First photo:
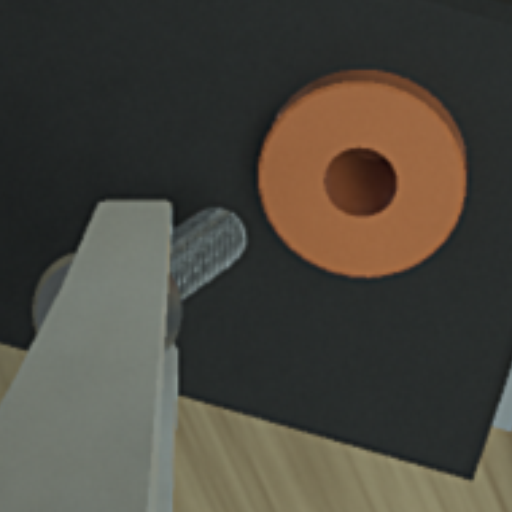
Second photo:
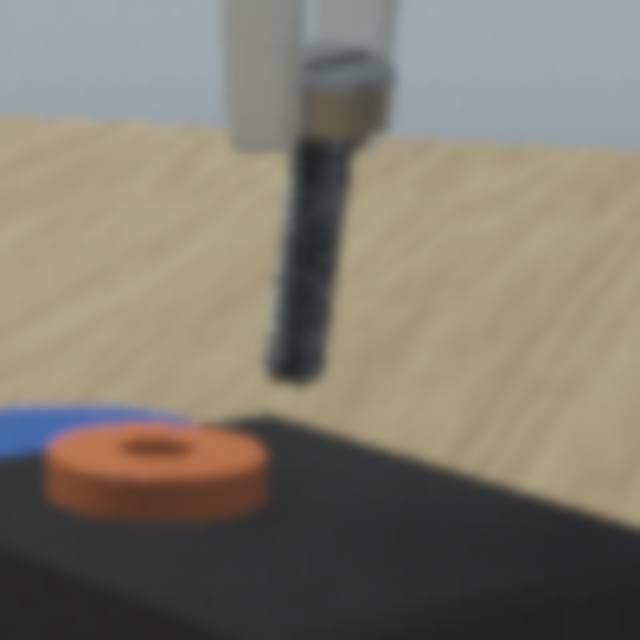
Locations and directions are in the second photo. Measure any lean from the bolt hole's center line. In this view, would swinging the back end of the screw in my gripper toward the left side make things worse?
No
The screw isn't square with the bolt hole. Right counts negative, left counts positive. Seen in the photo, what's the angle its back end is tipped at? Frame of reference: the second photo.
-3.2°
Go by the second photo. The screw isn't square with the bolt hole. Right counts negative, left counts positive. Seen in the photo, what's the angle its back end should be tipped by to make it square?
3.2°
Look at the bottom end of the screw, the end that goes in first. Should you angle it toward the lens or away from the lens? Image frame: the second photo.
toward
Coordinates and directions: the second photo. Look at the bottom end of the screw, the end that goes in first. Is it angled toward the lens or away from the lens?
away
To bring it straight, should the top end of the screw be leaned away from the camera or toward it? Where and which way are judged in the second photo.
Lean it 12.1 degrees away from the camera.
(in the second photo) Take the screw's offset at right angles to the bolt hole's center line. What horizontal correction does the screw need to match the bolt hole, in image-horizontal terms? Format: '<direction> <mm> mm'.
left 12.4 mm
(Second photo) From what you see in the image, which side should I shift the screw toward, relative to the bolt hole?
The left
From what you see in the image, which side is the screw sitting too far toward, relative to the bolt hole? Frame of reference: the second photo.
The right
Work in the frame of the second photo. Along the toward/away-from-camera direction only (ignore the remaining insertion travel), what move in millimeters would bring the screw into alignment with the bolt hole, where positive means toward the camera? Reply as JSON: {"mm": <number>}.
{"mm": -5.2}
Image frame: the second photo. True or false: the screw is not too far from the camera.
True
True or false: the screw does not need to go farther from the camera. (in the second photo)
False
